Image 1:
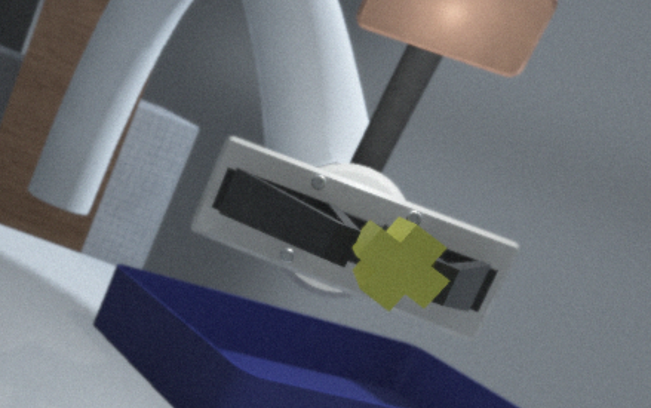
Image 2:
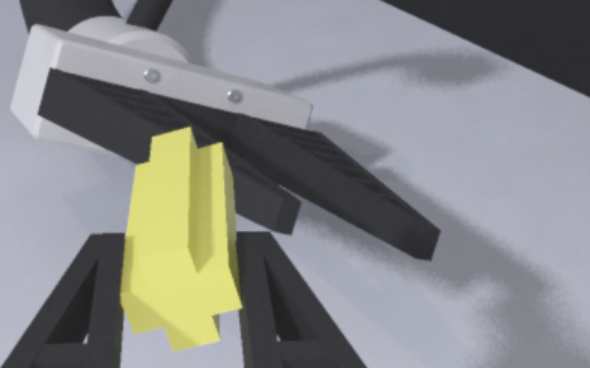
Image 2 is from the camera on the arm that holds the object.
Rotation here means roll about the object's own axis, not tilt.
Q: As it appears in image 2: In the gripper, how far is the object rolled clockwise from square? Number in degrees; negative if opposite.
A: -17

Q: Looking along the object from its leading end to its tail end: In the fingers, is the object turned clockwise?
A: yes

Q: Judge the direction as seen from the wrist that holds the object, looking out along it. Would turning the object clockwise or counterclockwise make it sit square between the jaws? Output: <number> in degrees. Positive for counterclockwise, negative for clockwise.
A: -17

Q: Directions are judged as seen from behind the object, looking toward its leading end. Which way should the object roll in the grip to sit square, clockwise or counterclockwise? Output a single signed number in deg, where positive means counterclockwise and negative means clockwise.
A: -17
